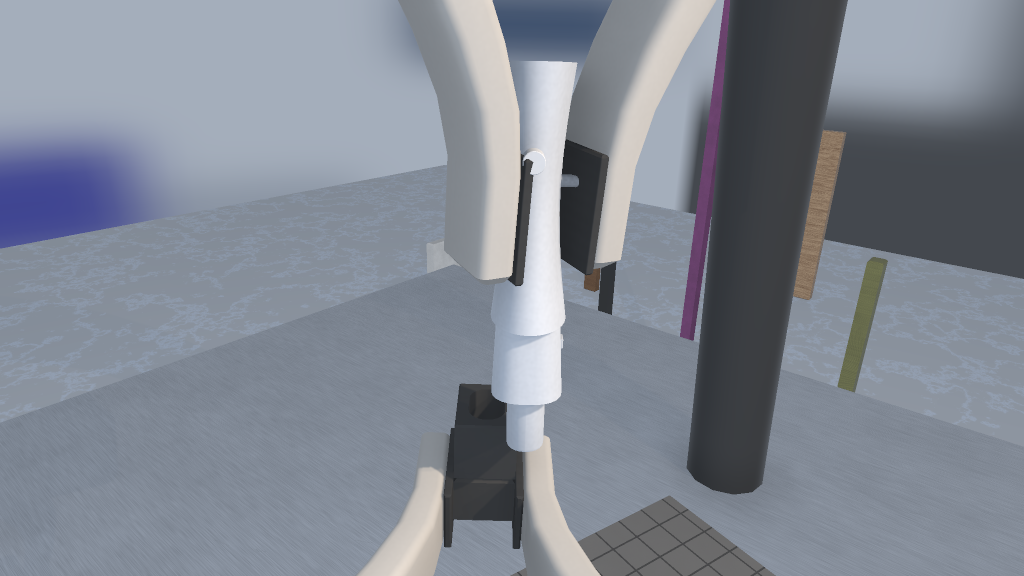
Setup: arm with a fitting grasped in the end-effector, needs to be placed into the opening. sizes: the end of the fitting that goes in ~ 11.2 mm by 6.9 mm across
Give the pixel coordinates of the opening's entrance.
(487, 403)
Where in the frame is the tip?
(524, 436)
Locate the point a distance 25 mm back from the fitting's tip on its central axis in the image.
(528, 312)
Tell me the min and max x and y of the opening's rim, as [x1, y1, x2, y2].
[468, 389, 505, 419]
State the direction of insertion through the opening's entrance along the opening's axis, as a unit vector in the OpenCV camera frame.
[-0.04, 0.93, 0.37]
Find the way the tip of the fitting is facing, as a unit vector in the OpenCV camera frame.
[-0.02, 0.95, 0.31]
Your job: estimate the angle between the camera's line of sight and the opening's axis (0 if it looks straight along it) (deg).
58
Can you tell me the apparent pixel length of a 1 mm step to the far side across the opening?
2.6
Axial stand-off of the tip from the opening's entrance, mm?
1 mm
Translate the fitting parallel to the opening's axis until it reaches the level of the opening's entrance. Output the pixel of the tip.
(524, 441)
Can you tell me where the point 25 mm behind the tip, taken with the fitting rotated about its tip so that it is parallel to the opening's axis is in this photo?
(531, 316)
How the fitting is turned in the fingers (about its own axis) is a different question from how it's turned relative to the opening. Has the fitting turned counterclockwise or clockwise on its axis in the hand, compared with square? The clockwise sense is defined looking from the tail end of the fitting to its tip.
clockwise
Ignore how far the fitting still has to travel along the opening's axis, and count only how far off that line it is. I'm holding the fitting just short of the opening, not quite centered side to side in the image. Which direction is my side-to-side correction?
Leftward.
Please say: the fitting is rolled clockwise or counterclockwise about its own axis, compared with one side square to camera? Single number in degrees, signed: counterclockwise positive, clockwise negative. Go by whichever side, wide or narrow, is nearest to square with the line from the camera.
1
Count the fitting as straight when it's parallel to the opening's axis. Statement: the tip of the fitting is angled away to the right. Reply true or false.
true
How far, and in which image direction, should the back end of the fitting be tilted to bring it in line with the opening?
2° to the right
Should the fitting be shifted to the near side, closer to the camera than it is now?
No
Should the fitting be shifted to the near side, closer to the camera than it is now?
No
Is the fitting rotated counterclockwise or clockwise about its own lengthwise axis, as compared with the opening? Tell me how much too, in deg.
2° clockwise
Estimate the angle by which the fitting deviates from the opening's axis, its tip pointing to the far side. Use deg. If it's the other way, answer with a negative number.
-3
